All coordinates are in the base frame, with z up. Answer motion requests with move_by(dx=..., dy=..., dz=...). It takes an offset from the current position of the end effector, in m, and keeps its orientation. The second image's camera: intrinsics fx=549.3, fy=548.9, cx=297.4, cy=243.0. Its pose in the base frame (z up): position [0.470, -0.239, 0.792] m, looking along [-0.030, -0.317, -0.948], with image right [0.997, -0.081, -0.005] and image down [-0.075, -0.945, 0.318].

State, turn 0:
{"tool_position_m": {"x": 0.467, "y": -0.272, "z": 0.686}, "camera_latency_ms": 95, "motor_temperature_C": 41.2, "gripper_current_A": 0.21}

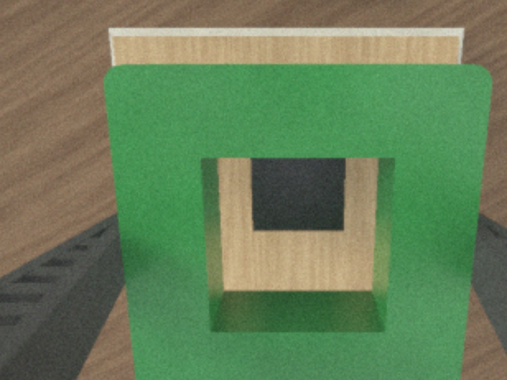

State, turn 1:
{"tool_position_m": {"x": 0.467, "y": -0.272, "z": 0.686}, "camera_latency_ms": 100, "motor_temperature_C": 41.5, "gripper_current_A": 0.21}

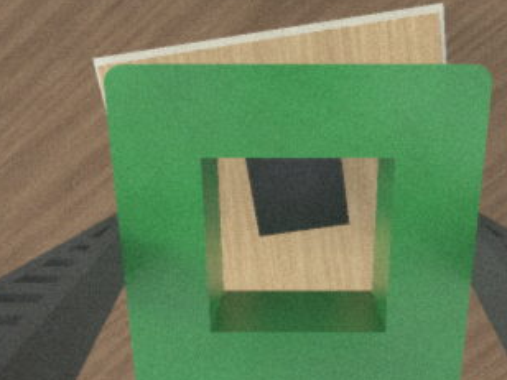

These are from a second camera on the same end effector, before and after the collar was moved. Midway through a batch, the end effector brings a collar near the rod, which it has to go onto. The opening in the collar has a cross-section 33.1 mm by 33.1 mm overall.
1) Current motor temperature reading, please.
41.5 C

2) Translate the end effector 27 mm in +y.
move_by(dx=0.000, dy=0.027, dz=0.000)
